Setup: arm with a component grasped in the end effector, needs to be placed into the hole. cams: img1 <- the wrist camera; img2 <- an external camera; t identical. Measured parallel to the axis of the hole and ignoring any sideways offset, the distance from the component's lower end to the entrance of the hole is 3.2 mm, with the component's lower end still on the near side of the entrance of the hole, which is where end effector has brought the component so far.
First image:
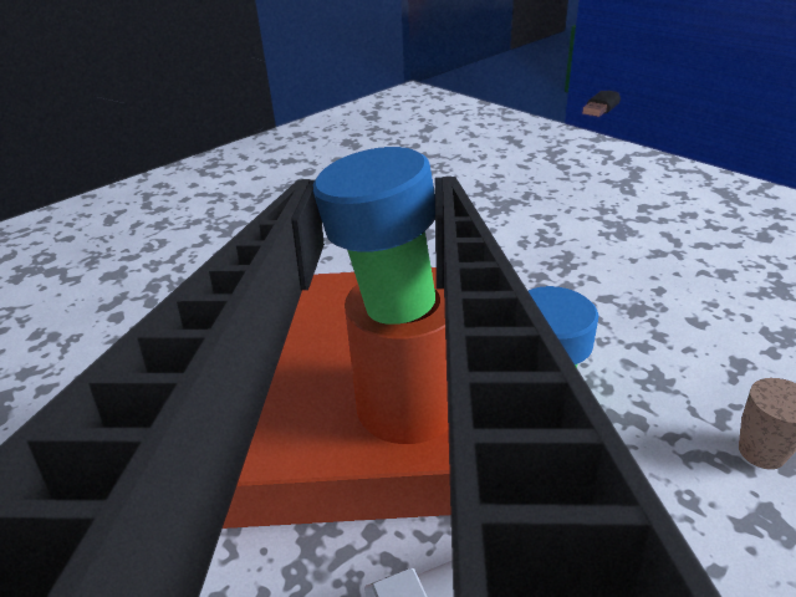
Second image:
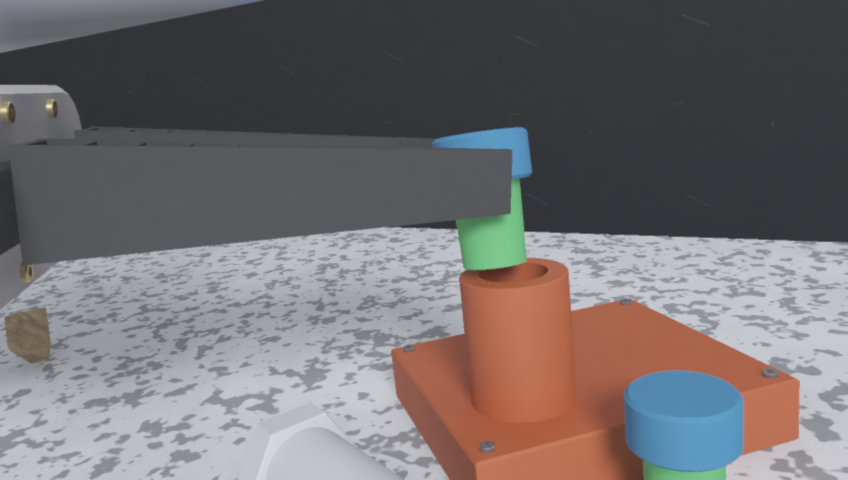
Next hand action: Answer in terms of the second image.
Swing the component's top 2 degrees right and 8 degrees towards the camera, pivoting on its leading end. Shift the component 5.0 mm right and 1.3 mm away from the camera. Then push it straight in.
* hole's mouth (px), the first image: (402, 300)
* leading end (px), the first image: (400, 301)
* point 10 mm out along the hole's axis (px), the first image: (401, 268)
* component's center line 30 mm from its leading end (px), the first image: (376, 198)
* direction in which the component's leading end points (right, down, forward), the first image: [0.19, 0.80, 0.57]
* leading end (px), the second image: (494, 263)
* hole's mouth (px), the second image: (513, 272)
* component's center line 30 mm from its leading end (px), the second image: (481, 159)
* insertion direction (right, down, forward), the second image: [0.10, 0.97, 0.23]
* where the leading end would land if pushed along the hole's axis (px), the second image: (495, 274)
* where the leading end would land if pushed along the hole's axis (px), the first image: (401, 311)
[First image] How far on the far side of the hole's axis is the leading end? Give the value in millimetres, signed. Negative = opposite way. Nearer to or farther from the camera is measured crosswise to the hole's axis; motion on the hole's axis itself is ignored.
-5.1
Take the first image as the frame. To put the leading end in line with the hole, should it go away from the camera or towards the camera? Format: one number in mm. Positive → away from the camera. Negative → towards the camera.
5.1
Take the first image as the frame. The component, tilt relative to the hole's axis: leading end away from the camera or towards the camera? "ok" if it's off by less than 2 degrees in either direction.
ok
